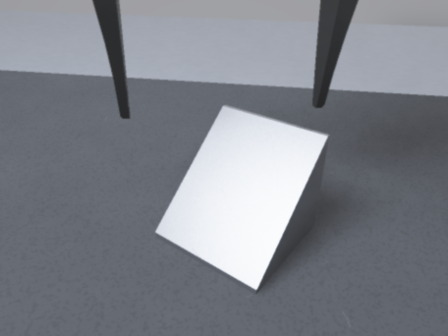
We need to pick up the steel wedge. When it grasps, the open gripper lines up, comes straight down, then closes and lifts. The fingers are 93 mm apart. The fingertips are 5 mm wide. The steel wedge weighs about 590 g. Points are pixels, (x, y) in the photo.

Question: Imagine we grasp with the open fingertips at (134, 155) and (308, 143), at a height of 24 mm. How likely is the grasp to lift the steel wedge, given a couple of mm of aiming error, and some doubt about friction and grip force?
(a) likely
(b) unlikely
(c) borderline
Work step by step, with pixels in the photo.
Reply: Way in: clear.
The fingers overlap it by 24 mm from their tips.
They meet a corner or a slope.
That's too steep for friction to hold.
Answer: b
